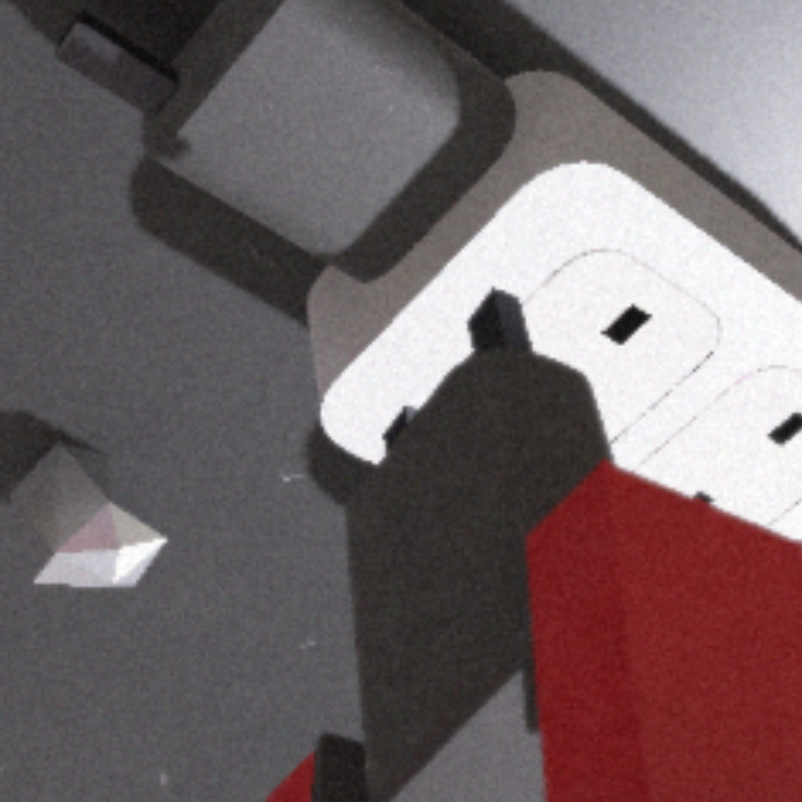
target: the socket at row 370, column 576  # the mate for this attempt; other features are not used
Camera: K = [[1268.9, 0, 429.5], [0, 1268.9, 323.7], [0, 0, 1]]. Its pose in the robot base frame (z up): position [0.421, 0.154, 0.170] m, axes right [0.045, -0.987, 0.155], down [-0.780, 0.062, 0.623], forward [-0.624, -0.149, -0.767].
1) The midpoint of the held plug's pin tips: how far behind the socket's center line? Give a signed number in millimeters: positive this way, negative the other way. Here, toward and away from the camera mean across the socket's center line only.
-27.9
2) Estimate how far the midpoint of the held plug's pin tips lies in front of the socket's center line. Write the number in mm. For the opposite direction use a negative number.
27.9
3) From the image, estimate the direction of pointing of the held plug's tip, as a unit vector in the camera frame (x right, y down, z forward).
[-0.12, -0.65, 0.75]
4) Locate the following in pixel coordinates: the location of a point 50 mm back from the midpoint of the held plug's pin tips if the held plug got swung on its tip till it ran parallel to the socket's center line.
(530, 690)
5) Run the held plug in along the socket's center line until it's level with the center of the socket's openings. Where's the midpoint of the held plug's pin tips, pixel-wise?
(423, 270)
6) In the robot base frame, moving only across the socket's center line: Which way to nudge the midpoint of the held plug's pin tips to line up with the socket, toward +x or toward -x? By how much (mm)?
-x, 21.1 mm
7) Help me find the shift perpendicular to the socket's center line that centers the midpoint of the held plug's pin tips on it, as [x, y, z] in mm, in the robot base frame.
[-21.1, -25.1, 0.0]
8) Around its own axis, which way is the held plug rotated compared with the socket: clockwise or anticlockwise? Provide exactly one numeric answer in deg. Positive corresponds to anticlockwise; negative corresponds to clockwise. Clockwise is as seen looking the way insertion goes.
11
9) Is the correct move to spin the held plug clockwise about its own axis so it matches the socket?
yes
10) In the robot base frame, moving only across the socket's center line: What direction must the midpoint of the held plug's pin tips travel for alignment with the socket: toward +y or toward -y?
-y
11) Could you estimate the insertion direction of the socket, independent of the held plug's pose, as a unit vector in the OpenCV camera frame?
[-0.16, -0.62, 0.77]
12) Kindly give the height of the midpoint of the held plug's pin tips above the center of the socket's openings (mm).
20.9 mm
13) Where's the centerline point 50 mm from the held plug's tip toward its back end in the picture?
(511, 703)
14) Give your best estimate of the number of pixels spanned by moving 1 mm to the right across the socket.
6.4
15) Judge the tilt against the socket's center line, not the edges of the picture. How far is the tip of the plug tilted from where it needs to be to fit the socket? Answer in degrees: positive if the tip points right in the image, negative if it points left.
+3°
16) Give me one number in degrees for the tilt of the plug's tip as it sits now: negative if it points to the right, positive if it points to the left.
-3°
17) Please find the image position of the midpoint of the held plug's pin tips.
(447, 365)
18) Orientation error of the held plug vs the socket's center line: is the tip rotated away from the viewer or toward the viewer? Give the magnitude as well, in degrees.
toward, 1°
